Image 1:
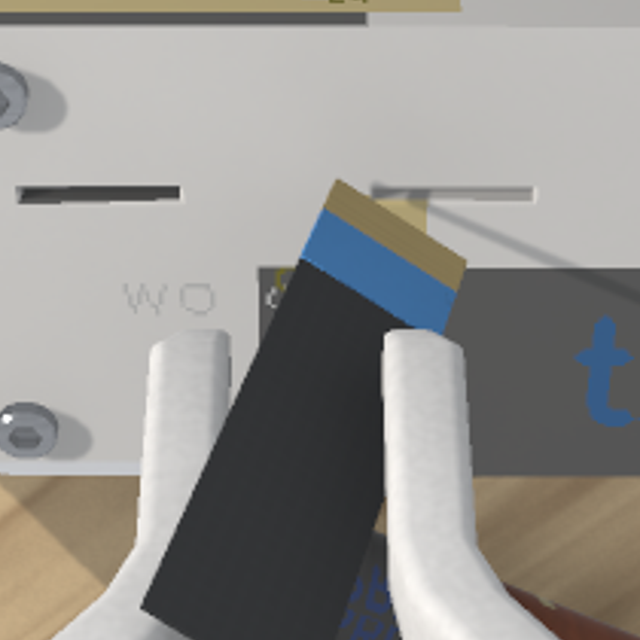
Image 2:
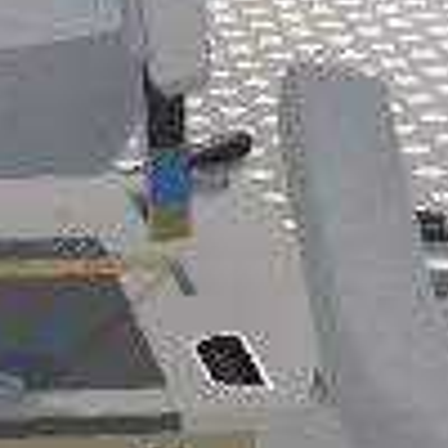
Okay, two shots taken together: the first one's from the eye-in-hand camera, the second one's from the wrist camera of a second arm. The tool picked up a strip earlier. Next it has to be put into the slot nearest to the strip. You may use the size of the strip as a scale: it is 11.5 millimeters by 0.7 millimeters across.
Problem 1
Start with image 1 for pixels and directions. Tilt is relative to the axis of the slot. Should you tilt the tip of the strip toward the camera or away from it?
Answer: toward
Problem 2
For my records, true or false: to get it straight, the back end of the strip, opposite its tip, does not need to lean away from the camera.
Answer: False
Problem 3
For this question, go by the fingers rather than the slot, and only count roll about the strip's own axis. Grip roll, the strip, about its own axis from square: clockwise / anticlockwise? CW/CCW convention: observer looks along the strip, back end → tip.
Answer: clockwise
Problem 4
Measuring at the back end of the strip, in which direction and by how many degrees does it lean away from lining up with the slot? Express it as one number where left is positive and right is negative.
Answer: +15°
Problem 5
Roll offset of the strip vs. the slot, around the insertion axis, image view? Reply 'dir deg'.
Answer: cw 29
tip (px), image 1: (400, 222)
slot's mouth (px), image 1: (453, 196)
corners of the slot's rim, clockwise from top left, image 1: (373, 190), (533, 190), (532, 202), (373, 202)
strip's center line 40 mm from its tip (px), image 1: (248, 601)
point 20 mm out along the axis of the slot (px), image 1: (469, 369)
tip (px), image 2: (169, 240)
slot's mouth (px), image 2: (180, 276)
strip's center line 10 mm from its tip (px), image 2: (166, 146)
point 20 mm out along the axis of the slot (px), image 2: (180, 92)
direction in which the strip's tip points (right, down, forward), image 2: [0.02, 1.00, -0.08]
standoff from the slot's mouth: 0.3 cm
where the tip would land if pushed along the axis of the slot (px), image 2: (169, 264)
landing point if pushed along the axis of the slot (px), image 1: (399, 201)
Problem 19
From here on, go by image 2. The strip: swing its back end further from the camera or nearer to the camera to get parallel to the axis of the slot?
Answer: nearer
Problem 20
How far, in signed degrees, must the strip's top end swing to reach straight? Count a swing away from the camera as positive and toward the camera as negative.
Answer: -15°
